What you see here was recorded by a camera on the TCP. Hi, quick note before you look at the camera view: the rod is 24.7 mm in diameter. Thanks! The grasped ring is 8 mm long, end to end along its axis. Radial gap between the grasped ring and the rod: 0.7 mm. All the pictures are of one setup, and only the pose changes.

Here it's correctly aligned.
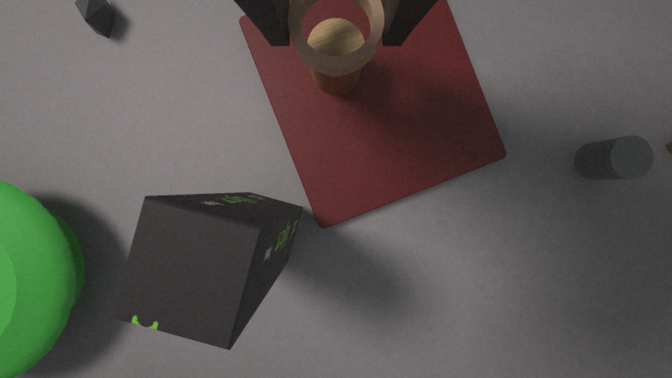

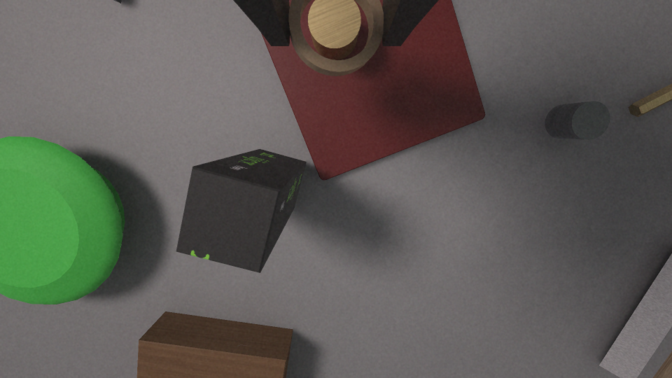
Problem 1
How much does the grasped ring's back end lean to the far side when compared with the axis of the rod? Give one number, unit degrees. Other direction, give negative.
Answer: 2
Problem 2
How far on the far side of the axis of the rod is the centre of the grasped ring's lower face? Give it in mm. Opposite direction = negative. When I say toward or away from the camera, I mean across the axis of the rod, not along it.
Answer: -12.9
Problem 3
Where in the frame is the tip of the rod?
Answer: (334, 20)

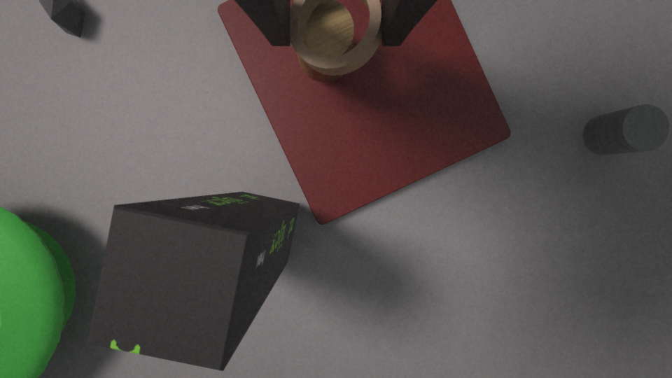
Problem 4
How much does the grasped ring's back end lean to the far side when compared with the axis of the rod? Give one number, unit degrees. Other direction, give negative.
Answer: 1
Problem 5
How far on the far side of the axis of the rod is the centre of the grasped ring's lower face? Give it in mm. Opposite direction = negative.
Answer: -2.5
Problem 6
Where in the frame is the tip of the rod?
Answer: (322, 29)
